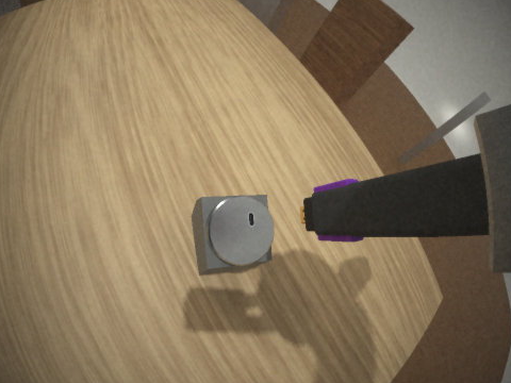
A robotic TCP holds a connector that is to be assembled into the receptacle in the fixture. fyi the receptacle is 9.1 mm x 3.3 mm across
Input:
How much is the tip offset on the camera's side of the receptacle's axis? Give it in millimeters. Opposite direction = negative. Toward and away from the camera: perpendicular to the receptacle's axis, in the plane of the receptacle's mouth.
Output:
0.1
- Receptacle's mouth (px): [251, 219]
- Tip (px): [302, 215]
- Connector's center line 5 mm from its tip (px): [308, 214]
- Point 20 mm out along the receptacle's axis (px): [263, 218]
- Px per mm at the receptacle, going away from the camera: 1.3
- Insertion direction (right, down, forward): [-0.41, 0.11, 0.91]
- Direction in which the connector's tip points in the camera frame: [-0.41, 0.11, 0.90]
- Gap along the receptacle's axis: 64.2 mm
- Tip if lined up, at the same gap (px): [302, 214]
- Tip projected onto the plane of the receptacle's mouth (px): [251, 219]
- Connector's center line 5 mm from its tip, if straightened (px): [308, 214]
